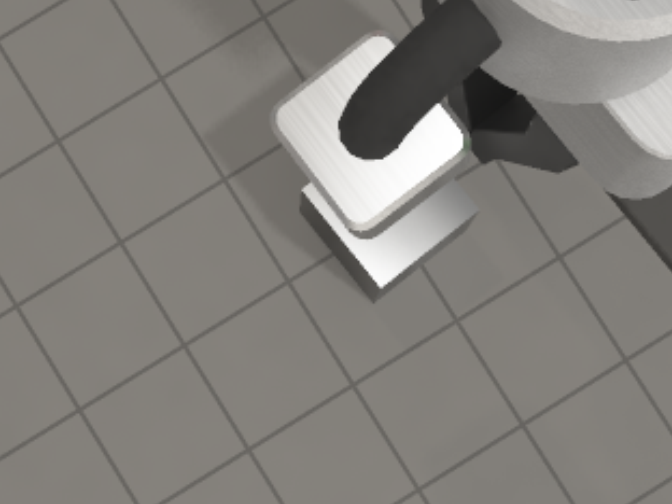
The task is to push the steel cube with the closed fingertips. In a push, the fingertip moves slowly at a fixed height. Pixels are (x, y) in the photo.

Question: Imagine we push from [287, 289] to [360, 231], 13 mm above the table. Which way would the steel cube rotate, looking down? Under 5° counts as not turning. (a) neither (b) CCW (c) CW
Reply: a
